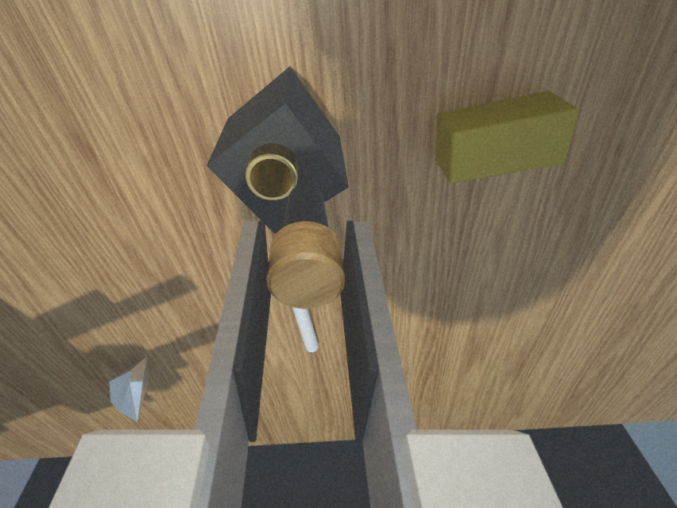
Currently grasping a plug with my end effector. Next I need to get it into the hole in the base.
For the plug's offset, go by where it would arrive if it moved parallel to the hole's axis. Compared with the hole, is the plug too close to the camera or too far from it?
Too far
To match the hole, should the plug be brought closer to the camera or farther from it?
Closer
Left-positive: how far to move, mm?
10.6 mm
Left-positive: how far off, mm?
-10.6 mm
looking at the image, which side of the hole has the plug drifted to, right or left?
right
